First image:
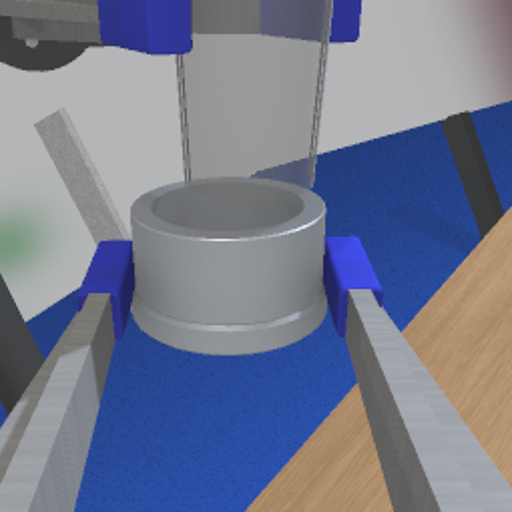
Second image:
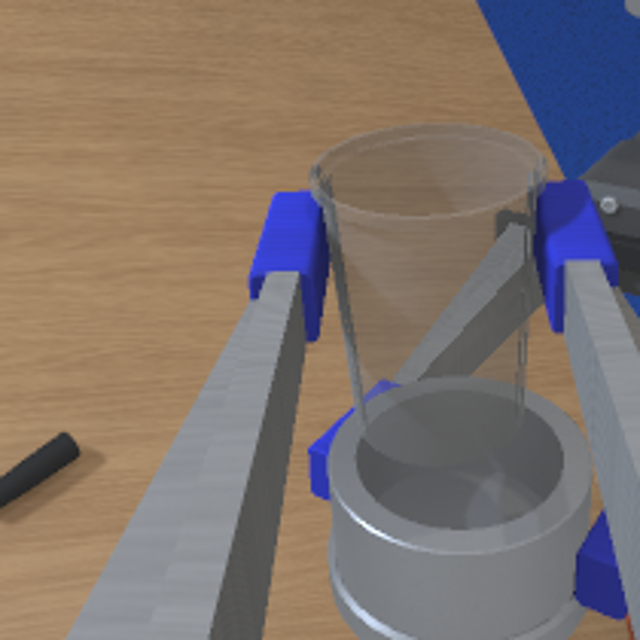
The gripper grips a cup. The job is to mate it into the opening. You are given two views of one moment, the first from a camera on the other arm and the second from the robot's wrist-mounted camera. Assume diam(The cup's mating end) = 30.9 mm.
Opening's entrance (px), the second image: (458, 453)
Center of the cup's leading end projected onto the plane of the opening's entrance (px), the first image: (248, 206)
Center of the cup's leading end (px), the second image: (439, 410)
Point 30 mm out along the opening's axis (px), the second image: (457, 315)
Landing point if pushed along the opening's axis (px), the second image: (440, 437)
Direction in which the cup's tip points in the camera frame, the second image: [0.06, 0.90, 0.44]

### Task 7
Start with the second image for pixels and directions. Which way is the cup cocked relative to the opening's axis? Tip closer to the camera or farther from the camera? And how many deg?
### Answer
0.3° closer
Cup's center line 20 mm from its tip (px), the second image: (435, 319)
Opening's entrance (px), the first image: (227, 203)
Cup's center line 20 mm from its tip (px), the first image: (250, 97)
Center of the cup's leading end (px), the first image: (248, 181)
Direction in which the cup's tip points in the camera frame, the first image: [0.01, 0.92, 0.39]
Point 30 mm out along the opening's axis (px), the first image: (225, 79)
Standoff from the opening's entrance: 6.2 mm

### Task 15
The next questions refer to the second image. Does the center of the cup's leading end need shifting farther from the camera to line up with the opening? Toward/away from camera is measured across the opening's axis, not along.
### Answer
No

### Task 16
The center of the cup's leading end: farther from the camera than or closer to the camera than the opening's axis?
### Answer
Farther

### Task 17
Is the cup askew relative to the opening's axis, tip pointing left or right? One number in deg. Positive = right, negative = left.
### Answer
+1.2
